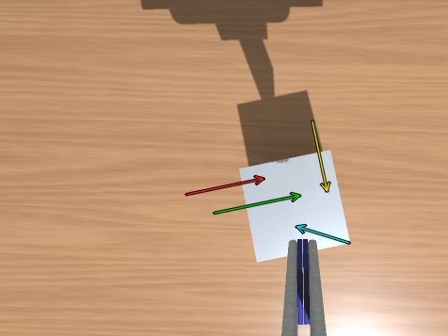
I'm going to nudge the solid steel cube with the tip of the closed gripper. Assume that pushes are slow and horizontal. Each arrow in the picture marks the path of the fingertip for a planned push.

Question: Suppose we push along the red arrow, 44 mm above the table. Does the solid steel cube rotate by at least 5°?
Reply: Yes.
